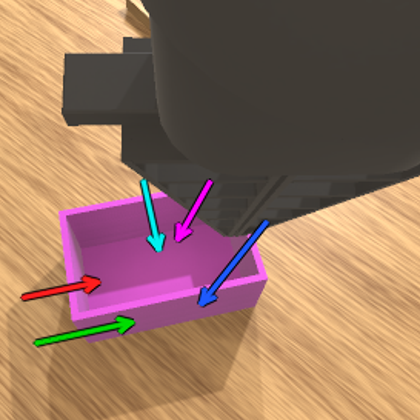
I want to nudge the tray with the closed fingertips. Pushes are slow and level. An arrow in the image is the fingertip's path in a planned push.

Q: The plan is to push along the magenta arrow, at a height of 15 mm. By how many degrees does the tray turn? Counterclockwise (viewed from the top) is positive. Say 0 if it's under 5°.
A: -12
